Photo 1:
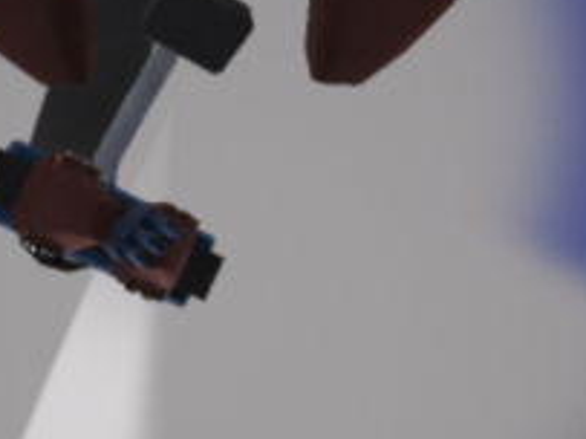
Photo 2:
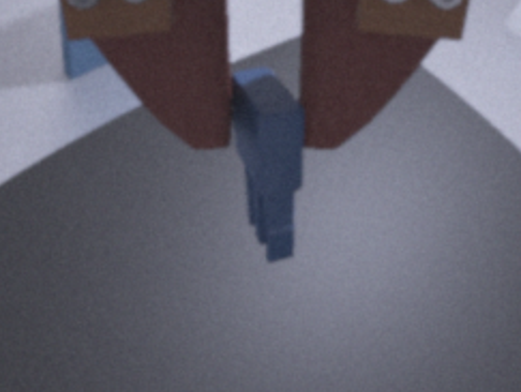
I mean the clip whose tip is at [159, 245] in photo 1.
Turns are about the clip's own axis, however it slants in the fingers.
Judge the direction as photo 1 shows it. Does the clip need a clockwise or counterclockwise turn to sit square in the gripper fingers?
Counterclockwise
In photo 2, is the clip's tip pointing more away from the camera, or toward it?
Away
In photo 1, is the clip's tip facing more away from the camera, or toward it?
Toward
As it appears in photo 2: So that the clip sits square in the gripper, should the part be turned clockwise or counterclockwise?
Clockwise
